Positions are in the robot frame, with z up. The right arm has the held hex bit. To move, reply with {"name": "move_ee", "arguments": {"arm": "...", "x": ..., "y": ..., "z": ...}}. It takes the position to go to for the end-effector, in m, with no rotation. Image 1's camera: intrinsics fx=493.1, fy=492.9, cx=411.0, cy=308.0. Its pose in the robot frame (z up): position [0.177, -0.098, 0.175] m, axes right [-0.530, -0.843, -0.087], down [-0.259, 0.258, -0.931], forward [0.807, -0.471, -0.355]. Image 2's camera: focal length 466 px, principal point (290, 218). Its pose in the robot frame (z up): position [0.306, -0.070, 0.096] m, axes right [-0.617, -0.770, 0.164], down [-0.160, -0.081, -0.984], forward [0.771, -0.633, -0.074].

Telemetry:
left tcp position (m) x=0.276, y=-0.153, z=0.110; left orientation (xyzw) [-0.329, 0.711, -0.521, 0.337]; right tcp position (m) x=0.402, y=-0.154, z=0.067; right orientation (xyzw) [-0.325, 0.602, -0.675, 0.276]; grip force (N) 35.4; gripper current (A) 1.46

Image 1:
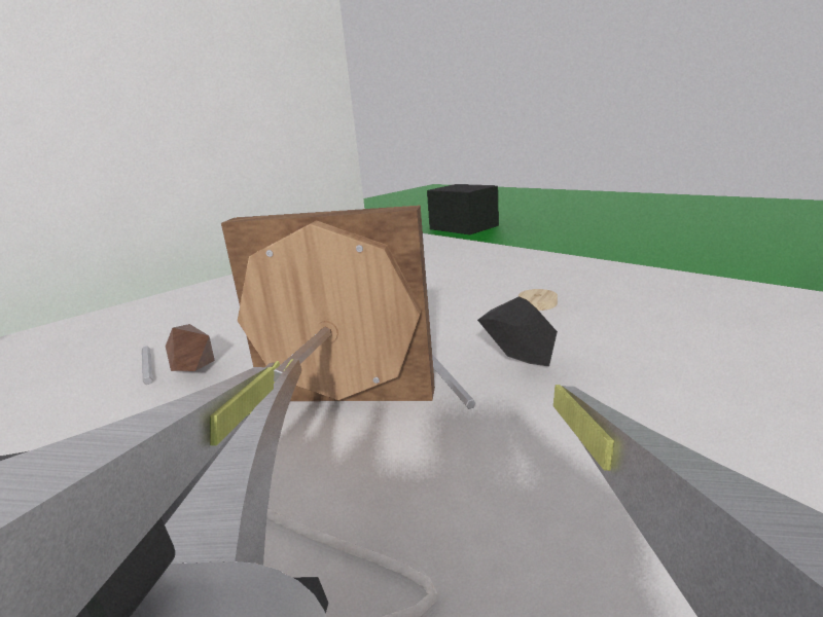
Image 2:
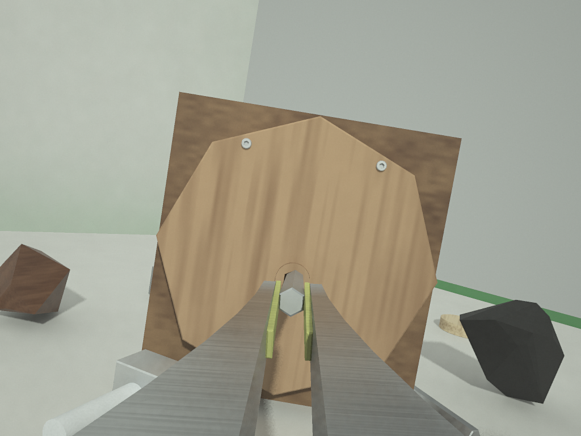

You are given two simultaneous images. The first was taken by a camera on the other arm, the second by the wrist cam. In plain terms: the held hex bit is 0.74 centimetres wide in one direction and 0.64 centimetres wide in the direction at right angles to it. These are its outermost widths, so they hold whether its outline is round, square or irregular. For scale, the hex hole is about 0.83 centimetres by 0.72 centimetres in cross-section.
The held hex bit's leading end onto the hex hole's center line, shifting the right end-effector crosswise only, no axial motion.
{"name": "move_ee", "arguments": {"arm": "right", "x": 0.402, "y": -0.153, "z": 0.066}}
